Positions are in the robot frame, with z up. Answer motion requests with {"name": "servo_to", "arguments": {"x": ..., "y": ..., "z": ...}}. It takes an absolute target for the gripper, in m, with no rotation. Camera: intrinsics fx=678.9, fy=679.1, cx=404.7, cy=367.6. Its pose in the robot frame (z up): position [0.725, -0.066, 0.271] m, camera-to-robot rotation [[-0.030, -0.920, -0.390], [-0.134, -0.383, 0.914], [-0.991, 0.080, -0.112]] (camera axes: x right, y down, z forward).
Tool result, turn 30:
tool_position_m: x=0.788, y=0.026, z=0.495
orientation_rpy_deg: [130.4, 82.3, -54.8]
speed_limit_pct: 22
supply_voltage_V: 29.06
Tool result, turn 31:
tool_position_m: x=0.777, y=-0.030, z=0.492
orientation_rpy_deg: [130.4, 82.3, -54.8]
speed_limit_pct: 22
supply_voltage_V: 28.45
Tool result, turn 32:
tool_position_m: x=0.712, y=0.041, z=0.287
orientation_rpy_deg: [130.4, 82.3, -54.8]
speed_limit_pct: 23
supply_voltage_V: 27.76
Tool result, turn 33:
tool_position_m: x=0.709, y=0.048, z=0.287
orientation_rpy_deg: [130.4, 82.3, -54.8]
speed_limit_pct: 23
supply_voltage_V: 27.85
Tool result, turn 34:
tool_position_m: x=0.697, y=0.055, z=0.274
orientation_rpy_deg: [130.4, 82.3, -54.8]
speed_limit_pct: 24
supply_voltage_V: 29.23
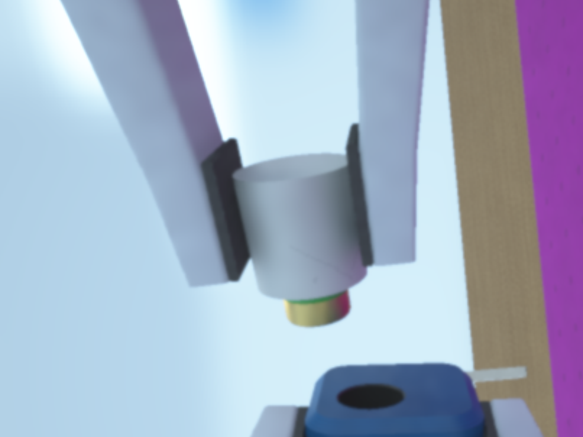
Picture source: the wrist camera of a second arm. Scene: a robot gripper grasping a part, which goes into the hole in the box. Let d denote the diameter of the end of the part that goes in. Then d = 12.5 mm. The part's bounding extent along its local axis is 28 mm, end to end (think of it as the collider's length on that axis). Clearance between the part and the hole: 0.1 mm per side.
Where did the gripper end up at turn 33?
x=0.709, y=0.048, z=0.287
